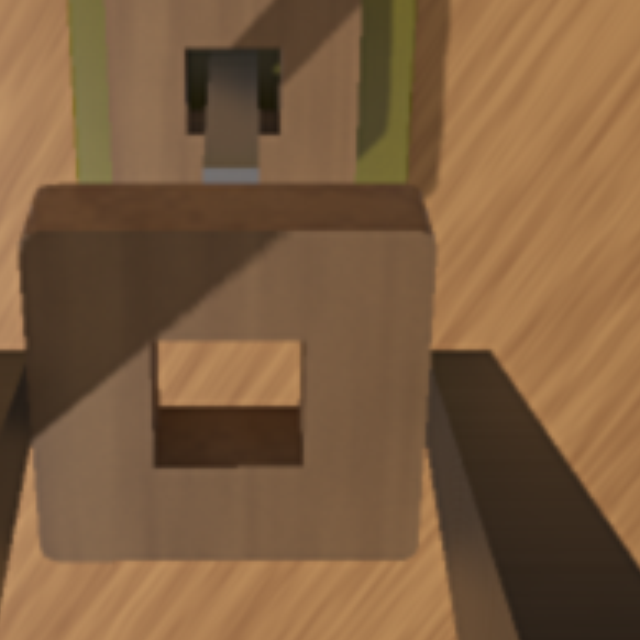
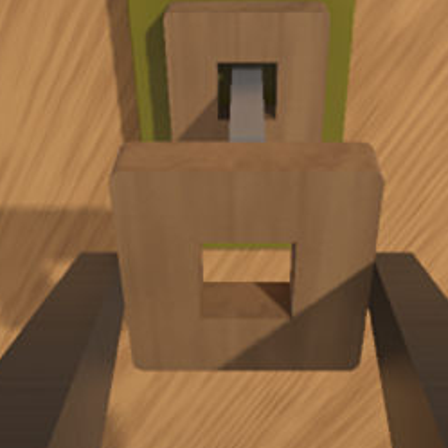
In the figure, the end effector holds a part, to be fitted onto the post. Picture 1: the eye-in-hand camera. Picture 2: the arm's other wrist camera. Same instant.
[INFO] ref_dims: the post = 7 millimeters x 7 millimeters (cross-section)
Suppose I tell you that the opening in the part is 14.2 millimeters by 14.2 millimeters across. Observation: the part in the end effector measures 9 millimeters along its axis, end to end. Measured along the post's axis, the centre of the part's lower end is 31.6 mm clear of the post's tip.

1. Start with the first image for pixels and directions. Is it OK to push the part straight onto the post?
Yes. It's lined up and straight, so slide it straight on.
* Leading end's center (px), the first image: [229, 347]
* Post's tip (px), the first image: [231, 194]
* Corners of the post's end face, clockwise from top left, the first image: [202, 169], [259, 169], [259, 219], [203, 219]
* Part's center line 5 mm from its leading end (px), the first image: [228, 378]
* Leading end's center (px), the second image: [246, 246]
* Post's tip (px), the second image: [247, 154]
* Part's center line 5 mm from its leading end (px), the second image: [246, 265]
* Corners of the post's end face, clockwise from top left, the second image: [229, 138], [265, 138], [264, 169], [229, 169]
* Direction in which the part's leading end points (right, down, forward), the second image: [0.00, -0.58, 0.82]
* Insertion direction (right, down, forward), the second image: [0.00, -0.58, 0.82]
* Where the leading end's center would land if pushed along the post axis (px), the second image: [246, 154]
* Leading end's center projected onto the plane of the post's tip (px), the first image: [232, 194]
